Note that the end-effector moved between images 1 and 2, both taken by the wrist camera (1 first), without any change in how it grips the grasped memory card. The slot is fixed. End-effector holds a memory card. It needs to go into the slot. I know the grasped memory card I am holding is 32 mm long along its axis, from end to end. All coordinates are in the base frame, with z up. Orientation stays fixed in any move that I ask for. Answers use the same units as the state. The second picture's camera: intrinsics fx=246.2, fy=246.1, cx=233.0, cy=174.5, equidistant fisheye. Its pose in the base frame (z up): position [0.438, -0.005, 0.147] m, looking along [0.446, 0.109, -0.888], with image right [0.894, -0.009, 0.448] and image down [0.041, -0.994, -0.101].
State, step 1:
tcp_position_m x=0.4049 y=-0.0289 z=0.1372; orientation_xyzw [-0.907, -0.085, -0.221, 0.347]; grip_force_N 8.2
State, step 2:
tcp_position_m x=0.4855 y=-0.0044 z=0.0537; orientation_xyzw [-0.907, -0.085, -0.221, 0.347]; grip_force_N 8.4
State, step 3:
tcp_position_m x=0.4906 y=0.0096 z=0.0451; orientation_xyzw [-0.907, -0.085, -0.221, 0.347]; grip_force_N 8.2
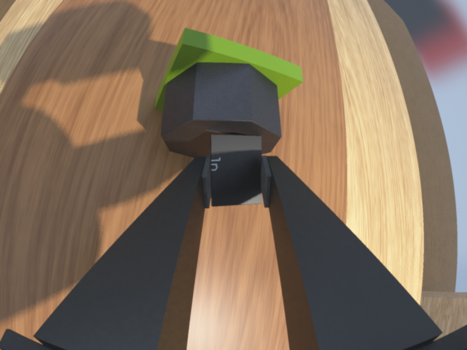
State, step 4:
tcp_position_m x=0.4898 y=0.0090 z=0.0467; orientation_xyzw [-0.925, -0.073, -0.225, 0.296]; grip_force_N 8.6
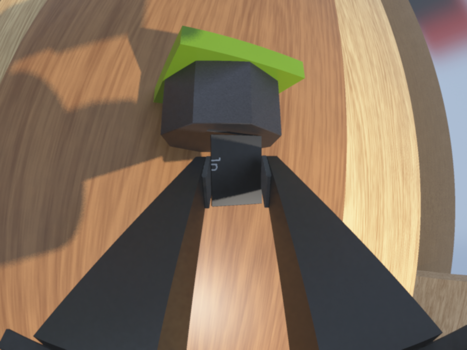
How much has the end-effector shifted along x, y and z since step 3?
x=-0.0008 y=-0.0006 z=0.0016
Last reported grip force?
8.6 N
